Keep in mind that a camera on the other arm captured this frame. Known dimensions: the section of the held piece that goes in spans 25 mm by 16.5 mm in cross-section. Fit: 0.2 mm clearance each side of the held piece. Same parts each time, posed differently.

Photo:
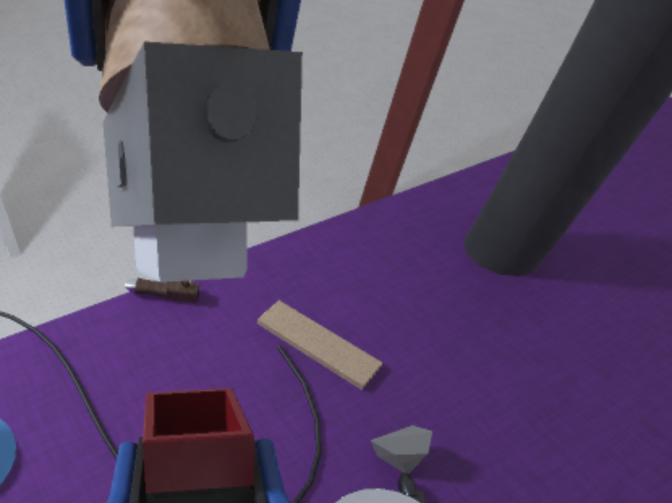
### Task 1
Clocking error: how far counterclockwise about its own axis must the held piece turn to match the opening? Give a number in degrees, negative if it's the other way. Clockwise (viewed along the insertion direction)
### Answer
-11
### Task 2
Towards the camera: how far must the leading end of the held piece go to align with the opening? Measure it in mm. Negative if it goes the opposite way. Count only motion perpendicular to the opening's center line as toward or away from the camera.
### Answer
3.9
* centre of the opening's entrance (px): (193, 410)
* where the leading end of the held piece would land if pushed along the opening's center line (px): (191, 404)
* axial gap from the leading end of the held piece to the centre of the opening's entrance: 28.1 mm

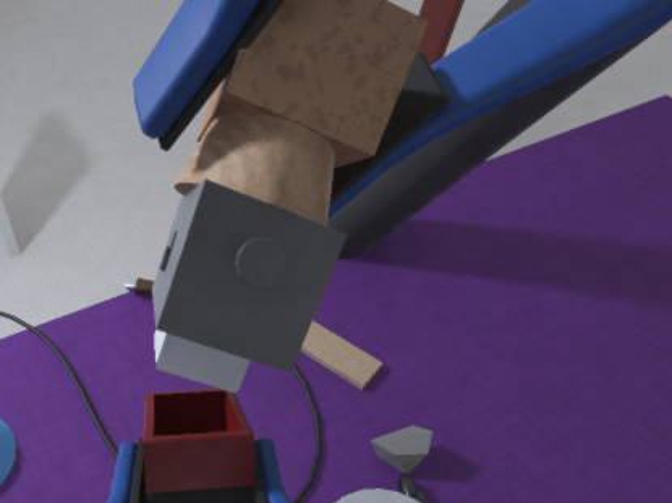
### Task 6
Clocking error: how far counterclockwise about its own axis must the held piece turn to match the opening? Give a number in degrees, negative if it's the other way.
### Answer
-1
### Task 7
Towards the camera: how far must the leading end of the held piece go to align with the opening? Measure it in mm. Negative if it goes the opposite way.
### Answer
2.1
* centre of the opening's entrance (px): (193, 410)
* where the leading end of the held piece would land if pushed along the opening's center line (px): (192, 407)
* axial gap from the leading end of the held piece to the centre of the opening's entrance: 9.5 mm

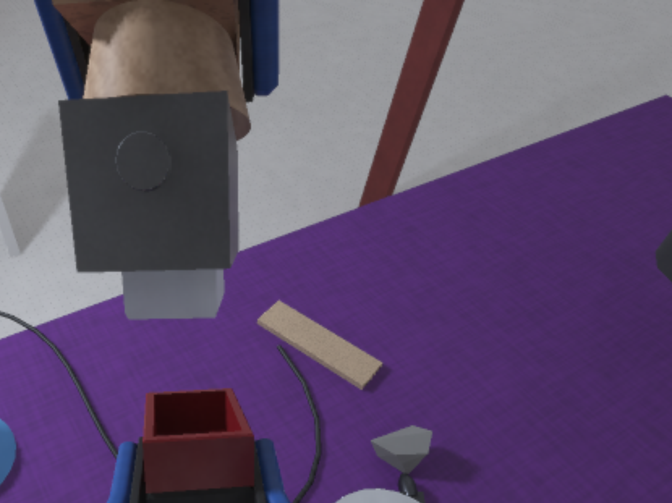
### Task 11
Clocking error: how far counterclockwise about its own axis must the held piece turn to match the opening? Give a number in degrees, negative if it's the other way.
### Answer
10
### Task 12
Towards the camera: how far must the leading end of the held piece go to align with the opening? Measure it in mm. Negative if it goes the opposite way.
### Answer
1.0
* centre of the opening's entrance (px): (193, 410)
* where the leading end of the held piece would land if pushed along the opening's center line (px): (184, 409)
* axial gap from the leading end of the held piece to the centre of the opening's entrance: 21.8 mm

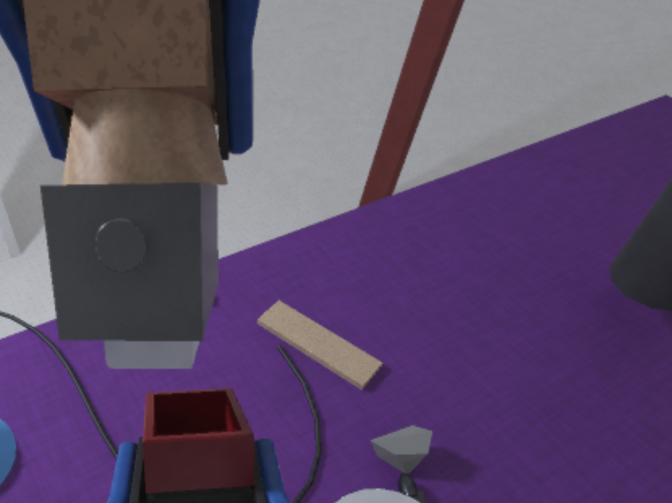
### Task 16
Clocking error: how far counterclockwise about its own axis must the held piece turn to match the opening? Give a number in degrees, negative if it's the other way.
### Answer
9
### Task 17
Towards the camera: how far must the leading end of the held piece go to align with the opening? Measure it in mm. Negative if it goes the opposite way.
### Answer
3.7
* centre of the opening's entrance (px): (193, 410)
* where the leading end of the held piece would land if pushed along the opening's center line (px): (162, 406)
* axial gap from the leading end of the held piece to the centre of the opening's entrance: 12.6 mm
